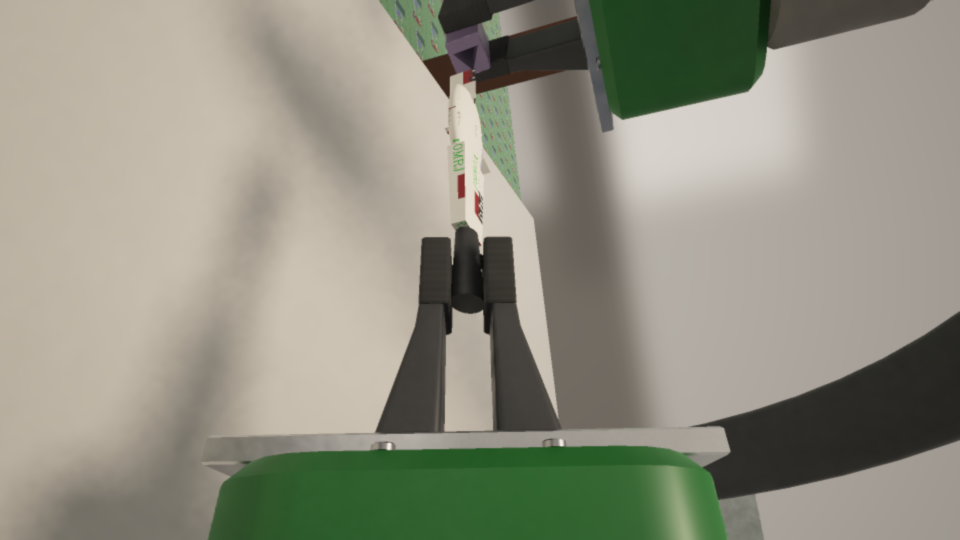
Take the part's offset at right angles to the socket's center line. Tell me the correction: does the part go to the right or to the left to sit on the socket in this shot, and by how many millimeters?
To the right, 1.1 millimeters

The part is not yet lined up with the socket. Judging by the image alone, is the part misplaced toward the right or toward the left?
Toward the left

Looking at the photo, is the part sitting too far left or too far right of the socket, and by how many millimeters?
Too far left, 1.1 mm

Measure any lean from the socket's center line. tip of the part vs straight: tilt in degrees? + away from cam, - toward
-8°

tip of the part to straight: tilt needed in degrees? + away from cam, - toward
+8°

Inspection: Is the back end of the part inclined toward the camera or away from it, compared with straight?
The back end is inclined 8° away from the camera.

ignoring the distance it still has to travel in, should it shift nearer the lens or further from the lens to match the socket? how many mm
further from the lens, 1.6 mm

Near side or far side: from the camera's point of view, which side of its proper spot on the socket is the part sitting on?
Near side

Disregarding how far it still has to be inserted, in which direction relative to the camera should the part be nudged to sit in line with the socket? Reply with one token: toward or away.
away
